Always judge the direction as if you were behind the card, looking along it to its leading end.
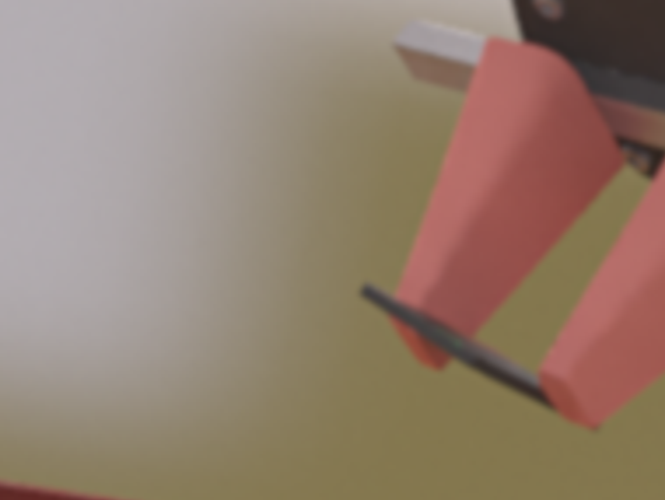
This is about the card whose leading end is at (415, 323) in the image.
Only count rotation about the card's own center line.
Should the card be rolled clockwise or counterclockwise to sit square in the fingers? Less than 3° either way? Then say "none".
Clockwise
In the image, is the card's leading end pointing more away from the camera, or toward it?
Toward
